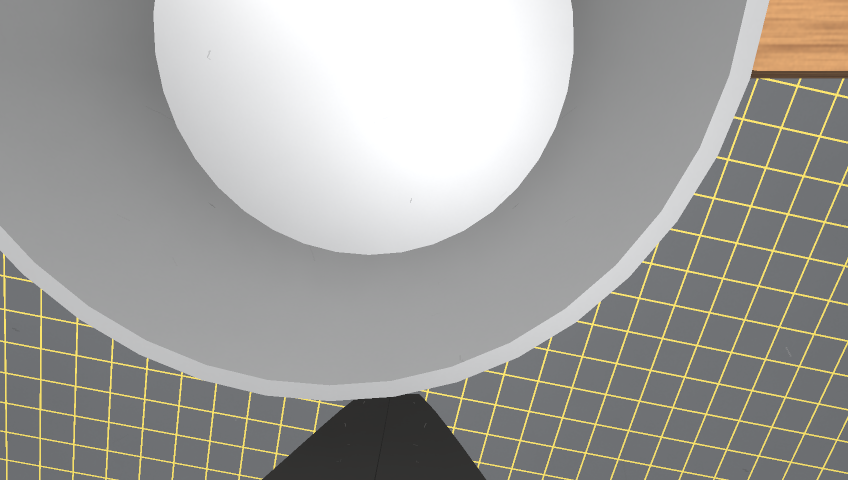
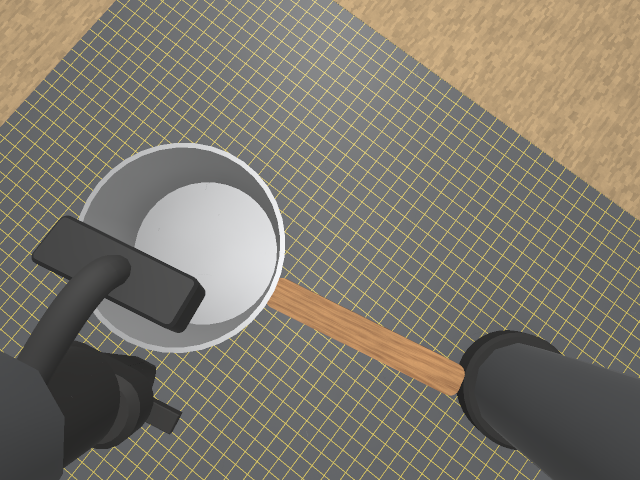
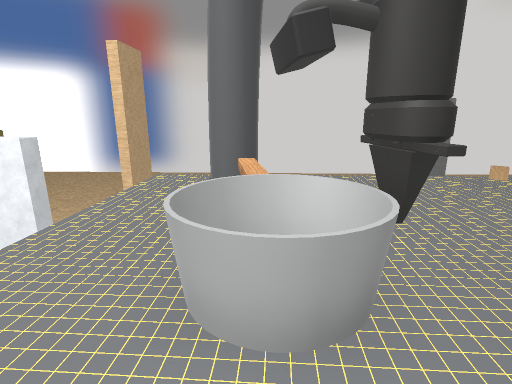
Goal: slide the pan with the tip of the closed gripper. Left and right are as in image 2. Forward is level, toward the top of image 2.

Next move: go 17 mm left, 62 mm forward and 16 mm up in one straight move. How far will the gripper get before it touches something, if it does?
About 19 mm
